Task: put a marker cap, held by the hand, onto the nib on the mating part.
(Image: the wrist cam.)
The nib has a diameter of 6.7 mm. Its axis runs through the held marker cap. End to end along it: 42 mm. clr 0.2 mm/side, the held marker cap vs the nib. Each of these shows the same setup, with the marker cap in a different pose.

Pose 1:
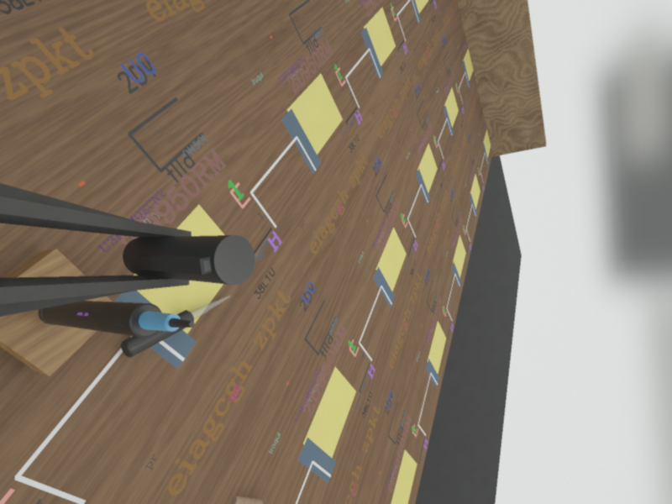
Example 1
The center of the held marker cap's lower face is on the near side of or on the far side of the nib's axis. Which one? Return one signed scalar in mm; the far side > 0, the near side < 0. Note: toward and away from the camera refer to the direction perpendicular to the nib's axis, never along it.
-19.7
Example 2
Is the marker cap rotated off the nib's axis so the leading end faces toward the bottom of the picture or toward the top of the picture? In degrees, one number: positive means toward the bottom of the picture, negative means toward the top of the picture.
-4
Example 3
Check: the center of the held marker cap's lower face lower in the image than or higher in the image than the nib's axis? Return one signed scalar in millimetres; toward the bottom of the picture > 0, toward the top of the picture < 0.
-20.8

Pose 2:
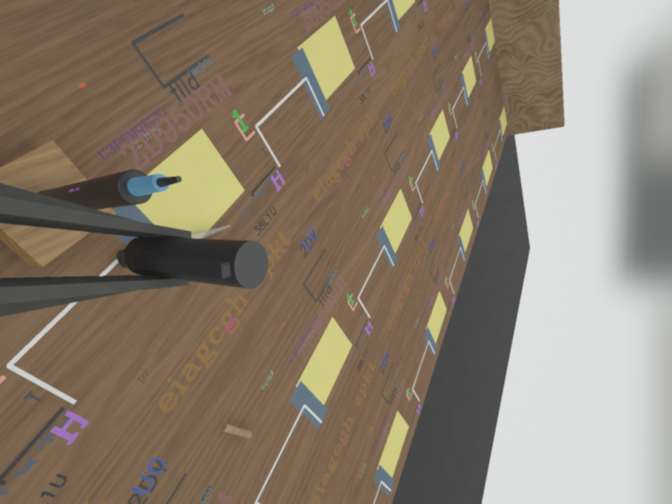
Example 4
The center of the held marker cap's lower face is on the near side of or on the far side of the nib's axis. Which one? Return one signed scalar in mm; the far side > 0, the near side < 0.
-18.3
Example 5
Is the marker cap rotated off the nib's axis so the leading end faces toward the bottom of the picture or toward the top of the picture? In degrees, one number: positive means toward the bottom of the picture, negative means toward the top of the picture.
-3
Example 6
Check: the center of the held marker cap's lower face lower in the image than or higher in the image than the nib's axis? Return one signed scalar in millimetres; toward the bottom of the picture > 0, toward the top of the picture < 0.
21.9

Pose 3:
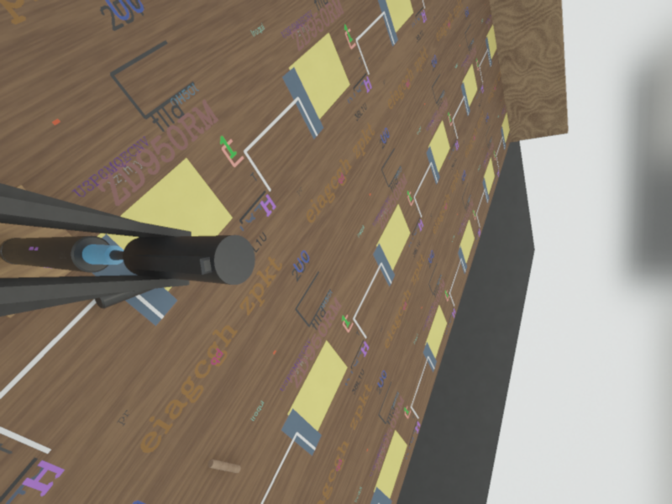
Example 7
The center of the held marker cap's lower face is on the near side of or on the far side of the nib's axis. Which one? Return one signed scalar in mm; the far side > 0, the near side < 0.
0.0
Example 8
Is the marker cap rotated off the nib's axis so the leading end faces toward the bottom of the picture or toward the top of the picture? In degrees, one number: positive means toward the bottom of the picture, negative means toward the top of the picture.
0
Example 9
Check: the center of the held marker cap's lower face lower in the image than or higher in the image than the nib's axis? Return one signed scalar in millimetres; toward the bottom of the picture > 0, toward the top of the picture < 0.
0.0
